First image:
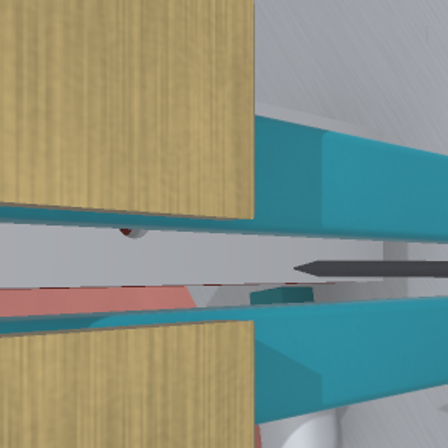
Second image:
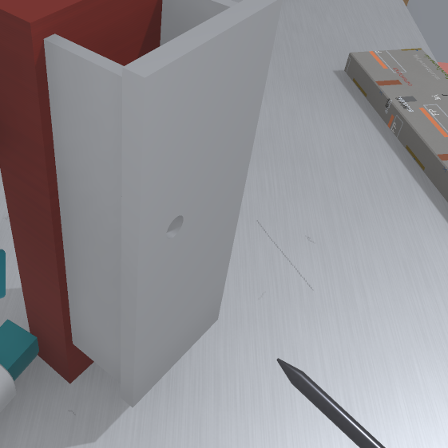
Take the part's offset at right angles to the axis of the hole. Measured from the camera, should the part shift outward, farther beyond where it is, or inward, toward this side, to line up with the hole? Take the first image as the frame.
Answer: Inward

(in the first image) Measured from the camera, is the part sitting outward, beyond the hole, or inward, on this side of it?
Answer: Outward

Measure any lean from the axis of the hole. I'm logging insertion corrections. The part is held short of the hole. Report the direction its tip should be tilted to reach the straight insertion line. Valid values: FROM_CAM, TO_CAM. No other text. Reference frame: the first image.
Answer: FROM_CAM

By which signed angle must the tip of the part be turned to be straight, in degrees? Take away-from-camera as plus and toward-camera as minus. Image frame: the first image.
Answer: +16.1°

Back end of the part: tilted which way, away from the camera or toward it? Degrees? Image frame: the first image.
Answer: Away from the camera, 16.1°

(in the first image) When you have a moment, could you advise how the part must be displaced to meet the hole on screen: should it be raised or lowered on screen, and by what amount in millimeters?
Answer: Raised, 10 mm

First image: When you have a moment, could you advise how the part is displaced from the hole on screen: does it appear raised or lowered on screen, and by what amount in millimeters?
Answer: Lowered, 10 mm

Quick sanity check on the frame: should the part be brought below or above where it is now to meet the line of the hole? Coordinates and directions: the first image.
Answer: Above
